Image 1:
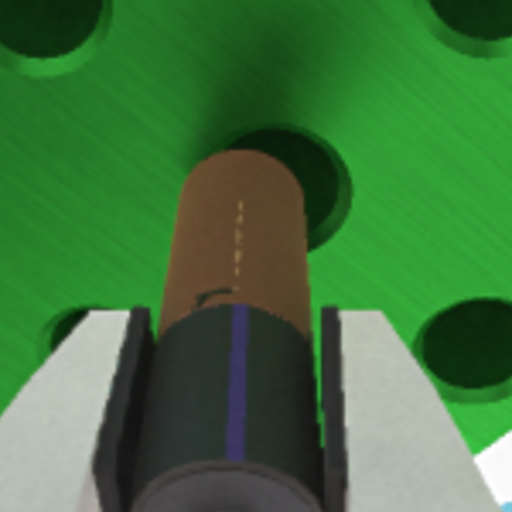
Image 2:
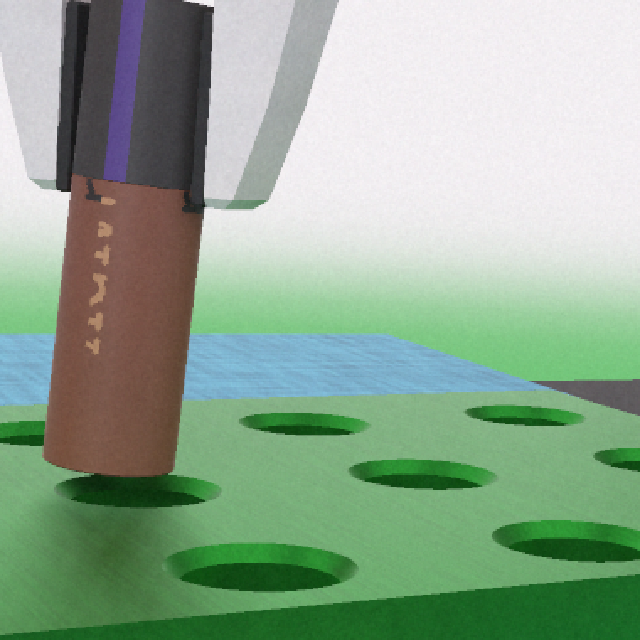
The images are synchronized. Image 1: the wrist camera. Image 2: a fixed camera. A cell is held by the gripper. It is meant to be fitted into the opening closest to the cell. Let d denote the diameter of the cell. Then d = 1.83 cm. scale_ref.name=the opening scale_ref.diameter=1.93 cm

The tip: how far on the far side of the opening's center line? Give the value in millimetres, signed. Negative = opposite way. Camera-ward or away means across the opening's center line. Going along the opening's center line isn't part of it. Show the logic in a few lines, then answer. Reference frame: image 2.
Image 2: tip at (108,464), opening at (139,489)
Image 1: tip at (241,205), opening at (274,192)
Let g be the gap along the axis, d the offset away from image 2's camera, and s the offset to the right in image 2
s ≈ -4.3 mm
In image 2 it looks 3.4 mm out along the axis: 0.98 g + 0.21 d = 3.4
In image 1 it looks 2.5 mm out along the axis: 0.5 g - 0.69 d - 0.52 s = 2.5
Solving: g = 3.1 mm, d = 1.8 mm
Answer: 1.8
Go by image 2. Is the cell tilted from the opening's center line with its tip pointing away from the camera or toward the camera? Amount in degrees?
1° toward
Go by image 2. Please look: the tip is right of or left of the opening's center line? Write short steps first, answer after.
Tip at (108,464), opening at (139,489)
Gap along the axis ≈ 3.1 mm
Pushed straight in, it lands at (108,486)
Its miss has a component of 31.1 px left
Scale that way ≈ 7.25 px/mm
Offset = 31.1 / 7.25 = 4.3 mm
Answer: left
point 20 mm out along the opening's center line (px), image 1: (265,267)
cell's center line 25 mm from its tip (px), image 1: (237,298)
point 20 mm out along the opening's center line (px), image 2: (142,349)
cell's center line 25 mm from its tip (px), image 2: (128,289)
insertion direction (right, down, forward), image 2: [-0.06, 0.99, 0.15]
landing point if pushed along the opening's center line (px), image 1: (243,194)
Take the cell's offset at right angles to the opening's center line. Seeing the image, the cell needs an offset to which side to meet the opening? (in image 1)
The right
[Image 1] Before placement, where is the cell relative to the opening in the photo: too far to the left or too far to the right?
It's too far to the left.
